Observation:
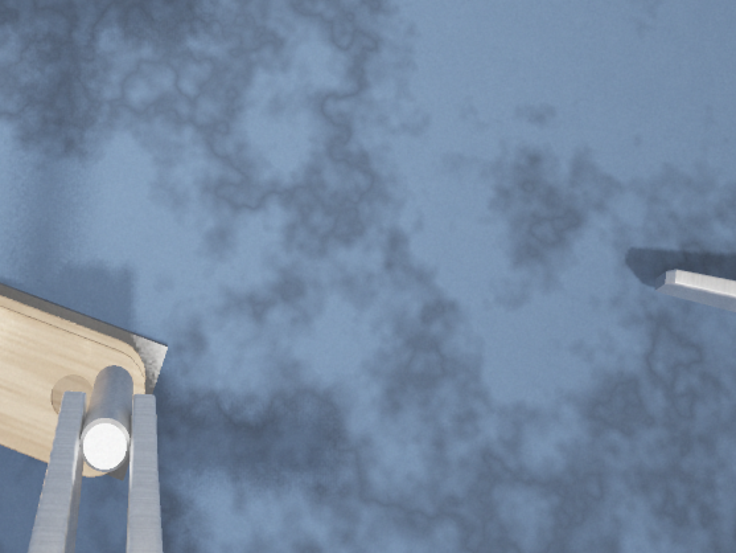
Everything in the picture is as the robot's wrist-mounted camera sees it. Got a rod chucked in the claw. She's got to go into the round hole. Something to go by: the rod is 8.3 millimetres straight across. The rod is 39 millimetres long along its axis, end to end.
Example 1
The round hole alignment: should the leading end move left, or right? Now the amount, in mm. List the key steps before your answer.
Leading end at (113,385), round hole at (72,397)
Gap along the axis ≈ 16.5 mm
Pushed straight in, it lands at (117,369)
Its miss has a component of 44.6 px right
Scale that way ≈ 4.29 px/mm
Offset = 44.6 / 4.29 = 10.4 mm
Answer: Left, 10.4 mm
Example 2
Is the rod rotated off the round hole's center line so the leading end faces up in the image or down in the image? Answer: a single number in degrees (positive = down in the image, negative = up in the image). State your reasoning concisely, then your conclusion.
Leading end at (113,385)
30 mm back along its center line: (107,429)
If it were straight, that would be at (105,423)
The difference has a component of 6.0 px down in the image
At about 6.15 px/mm, that's 6.0 / 6.15 = 1.0 mm
Its back end leans asin(1.0 / 30) = 2° that way, so its leading end points up in the image
Answer: -2
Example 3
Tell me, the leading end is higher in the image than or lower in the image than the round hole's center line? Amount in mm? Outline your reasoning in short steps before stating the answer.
Leading end at (113,385), round hole at (72,397)
Gap along the axis ≈ 16.5 mm
Pushed straight in, it lands at (117,369)
Its miss has a component of 28.1 px up in the image
Scale that way ≈ 4.55 px/mm
Offset = 28.1 / 4.55 = 6.2 mm
Answer: Higher, 6.2 mm
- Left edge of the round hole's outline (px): (50,397)
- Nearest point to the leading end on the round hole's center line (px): (64,416)
